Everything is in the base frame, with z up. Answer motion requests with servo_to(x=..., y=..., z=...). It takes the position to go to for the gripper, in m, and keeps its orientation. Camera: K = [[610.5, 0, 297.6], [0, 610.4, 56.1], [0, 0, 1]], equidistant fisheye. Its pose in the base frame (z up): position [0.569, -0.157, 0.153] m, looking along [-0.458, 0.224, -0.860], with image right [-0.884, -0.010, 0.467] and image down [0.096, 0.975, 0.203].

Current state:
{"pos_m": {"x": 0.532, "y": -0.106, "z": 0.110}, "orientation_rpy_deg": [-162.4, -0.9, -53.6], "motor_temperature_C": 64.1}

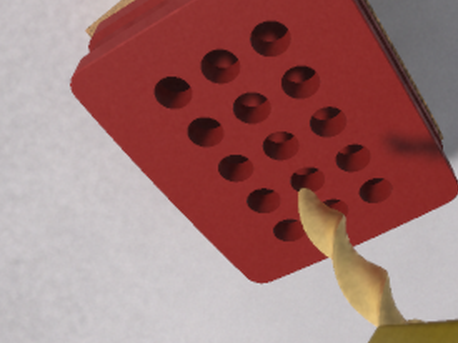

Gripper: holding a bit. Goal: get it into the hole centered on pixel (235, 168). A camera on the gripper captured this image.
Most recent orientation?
[-162.4, -0.9, -53.6]
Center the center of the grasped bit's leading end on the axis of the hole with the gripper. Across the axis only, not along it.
servo_to(x=0.543, y=-0.090, z=0.100)
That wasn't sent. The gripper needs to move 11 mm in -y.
servo_to(x=0.532, y=-0.117, z=0.110)
